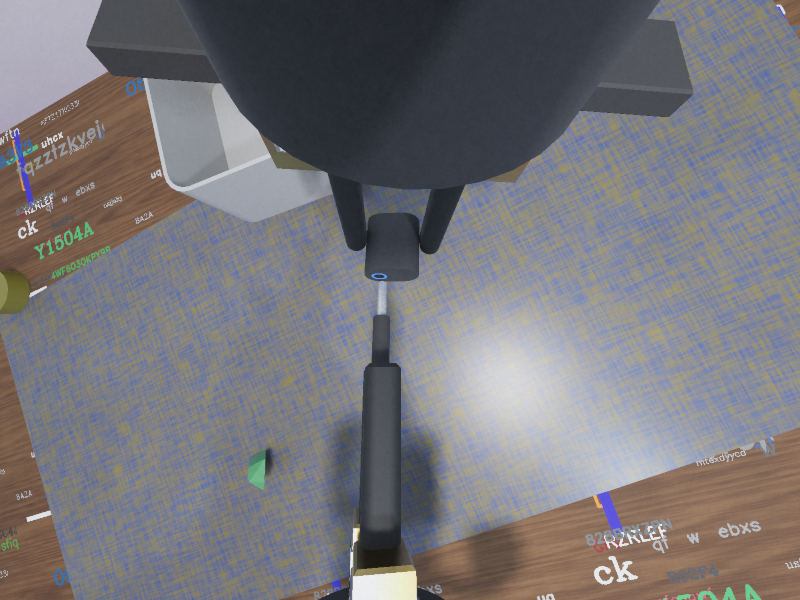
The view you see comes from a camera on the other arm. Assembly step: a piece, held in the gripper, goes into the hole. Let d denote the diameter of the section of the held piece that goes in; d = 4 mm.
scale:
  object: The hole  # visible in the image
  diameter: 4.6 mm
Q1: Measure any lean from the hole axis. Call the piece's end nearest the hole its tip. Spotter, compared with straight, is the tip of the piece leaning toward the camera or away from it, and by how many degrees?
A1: Away from the camera, 11°
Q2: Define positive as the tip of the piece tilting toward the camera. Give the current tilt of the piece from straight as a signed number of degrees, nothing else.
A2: -11
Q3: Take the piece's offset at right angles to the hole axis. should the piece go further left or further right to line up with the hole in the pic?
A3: further left
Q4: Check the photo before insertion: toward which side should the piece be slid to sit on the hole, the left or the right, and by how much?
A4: The left, 2 mm
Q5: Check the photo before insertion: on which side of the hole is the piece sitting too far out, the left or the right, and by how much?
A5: The right, 2 mm
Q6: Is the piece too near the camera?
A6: No
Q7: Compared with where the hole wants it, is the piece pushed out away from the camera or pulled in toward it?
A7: Pushed out
